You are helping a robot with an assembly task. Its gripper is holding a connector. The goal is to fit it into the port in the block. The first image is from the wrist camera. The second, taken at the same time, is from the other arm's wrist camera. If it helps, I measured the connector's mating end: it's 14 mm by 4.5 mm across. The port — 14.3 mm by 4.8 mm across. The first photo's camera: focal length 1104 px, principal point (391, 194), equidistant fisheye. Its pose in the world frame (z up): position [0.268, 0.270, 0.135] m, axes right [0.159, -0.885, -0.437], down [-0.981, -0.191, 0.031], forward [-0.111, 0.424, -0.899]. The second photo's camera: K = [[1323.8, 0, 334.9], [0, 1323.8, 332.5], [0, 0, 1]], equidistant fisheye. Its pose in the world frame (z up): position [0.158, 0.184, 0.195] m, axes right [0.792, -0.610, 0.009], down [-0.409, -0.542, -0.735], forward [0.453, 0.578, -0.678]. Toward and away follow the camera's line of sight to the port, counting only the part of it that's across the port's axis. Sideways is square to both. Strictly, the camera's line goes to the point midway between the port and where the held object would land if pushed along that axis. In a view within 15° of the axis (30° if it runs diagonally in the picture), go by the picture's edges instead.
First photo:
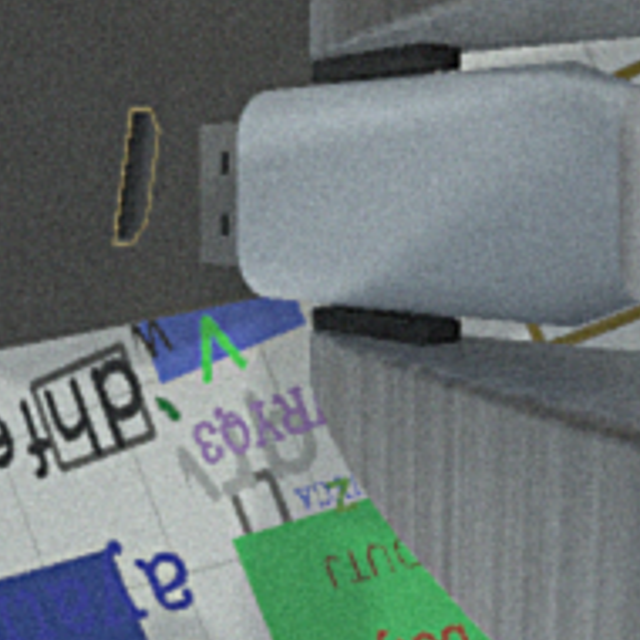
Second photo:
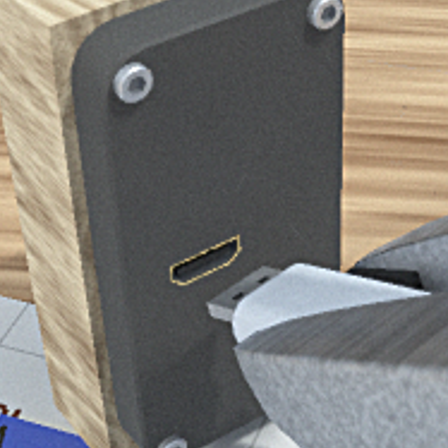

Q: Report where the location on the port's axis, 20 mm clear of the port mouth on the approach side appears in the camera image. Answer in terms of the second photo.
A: (269, 321)

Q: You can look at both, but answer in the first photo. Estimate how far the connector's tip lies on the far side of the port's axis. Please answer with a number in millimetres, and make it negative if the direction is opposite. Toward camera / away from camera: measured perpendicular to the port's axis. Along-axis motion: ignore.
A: +0.8

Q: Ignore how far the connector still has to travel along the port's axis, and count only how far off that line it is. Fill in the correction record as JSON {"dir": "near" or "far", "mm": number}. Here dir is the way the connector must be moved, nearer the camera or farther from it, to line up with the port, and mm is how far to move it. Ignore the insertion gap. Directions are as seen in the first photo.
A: {"dir": "near", "mm": 0.8}

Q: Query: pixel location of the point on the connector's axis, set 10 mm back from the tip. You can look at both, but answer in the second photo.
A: (276, 305)

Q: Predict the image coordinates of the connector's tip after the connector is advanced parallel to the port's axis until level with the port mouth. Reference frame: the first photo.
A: (142, 176)

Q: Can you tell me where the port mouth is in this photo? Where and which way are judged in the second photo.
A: (206, 262)

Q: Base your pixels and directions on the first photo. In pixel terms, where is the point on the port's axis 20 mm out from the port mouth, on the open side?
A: (293, 214)

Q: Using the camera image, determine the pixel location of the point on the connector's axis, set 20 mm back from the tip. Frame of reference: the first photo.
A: (350, 194)

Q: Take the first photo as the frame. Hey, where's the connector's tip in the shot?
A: (216, 194)

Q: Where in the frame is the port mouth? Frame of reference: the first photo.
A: (137, 177)

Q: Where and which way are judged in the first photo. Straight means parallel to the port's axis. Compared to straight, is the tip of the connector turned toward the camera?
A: No

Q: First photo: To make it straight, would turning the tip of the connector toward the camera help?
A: Yes

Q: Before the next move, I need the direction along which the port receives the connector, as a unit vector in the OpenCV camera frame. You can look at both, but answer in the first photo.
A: [-0.89, -0.19, 0.42]

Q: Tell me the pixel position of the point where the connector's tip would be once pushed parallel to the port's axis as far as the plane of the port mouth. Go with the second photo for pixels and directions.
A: (206, 266)

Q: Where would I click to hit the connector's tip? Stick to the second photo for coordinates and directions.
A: (237, 295)

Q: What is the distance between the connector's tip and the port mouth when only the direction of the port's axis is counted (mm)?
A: 10.0
